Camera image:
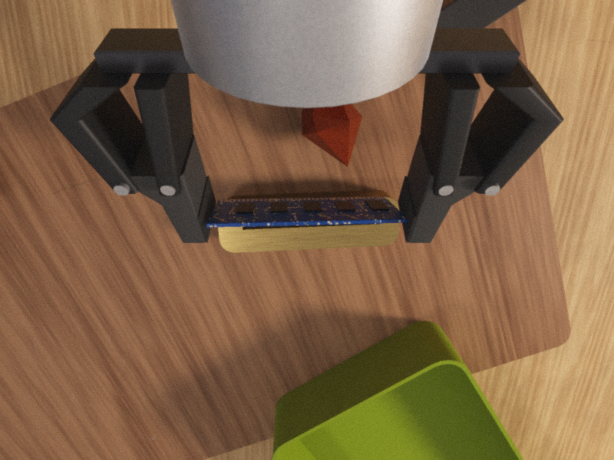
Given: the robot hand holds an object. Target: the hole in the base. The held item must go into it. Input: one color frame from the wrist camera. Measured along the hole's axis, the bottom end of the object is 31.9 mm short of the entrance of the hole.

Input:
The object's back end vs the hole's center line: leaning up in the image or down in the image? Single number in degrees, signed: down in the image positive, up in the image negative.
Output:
1

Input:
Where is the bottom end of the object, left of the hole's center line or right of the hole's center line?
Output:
left

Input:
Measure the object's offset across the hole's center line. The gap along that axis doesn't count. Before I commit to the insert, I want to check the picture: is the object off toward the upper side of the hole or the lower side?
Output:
It's off toward the upper side in the picture.

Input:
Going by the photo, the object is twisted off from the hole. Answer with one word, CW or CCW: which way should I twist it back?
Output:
CCW

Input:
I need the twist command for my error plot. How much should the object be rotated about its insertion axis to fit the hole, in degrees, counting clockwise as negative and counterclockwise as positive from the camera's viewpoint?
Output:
2°
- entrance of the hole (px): (311, 225)
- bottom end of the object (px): (302, 199)
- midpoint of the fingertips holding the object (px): (306, 221)
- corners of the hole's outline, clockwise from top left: (244, 226), (377, 220), (377, 224), (245, 229)
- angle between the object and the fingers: 58°
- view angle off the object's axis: 16°
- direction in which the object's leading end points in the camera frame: [-0.08, -0.33, 0.94]
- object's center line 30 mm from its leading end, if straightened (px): (305, 217)
